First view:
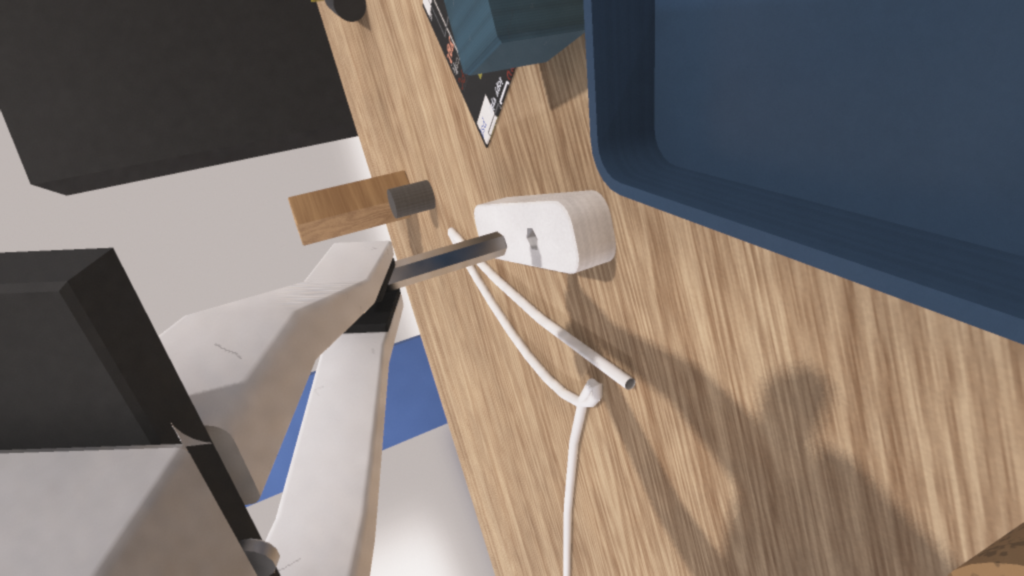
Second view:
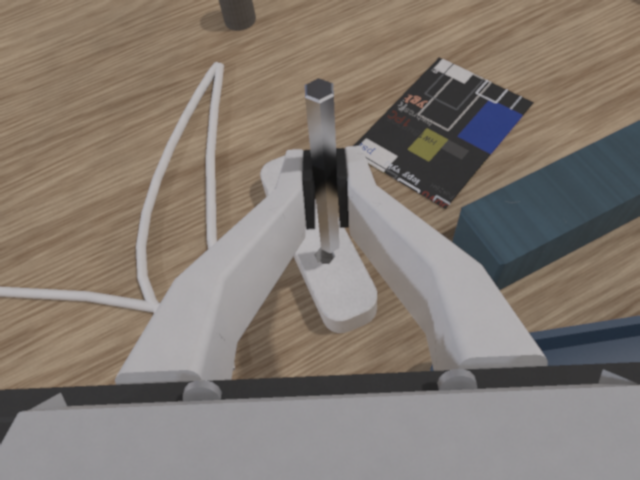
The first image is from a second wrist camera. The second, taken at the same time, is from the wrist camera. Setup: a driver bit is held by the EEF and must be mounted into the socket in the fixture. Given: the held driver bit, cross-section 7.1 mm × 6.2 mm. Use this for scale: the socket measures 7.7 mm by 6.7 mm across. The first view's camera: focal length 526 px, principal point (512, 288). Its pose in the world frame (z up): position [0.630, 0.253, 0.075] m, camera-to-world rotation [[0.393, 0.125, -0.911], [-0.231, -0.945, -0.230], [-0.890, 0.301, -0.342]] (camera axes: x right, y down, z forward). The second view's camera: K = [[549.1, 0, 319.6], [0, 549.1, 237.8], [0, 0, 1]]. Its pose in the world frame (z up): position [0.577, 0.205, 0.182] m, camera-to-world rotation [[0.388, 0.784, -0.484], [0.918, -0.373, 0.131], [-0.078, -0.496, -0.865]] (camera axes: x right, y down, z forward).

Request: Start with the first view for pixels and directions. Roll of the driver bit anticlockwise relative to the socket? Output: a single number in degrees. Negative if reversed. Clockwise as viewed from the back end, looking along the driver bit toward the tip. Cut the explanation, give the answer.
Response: -21

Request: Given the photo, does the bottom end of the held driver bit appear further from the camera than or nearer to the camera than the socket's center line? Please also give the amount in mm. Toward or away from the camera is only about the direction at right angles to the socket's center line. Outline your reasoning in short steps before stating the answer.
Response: The first view: tip at (502, 242), socket at (532, 238)
The second view: tip at (330, 244), socket at (324, 255)
Let g be the gap along the axis, d the offset away from the first view's camera, and s the offset downward in the first view
s ≈ -1.4 mm
In the first view it looks 8.5 mm out along the axis: 0.92 g + 0.4 d = 8.5
In the second view it looks 3.5 mm out along the axis: 0.47 g + 0.8 d - 0.37 s = 3.5
Solving: g = 10.2 mm, d = -2.3 mm
Answer: 2.3 mm nearer

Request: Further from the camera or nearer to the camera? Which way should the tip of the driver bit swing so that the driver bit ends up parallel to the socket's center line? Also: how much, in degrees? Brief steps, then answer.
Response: If it were straight, the driver bit would be seen about 70° from end-on
It's seen about 66° from end-on
Its back end leans 70 - 66 = 4° nearer to the camera, so its tip points further from the camera
Answer: 4° nearer
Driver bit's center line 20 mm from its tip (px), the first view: (437, 262)
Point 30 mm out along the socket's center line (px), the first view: (437, 267)
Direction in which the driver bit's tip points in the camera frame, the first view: [0.87, -0.30, 0.40]
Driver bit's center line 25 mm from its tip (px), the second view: (327, 206)
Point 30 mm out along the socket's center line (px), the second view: (317, 209)
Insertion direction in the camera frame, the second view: [0.08, 0.50, 0.86]
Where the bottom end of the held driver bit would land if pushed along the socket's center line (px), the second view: (331, 258)
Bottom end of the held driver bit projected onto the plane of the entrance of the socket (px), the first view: (533, 233)
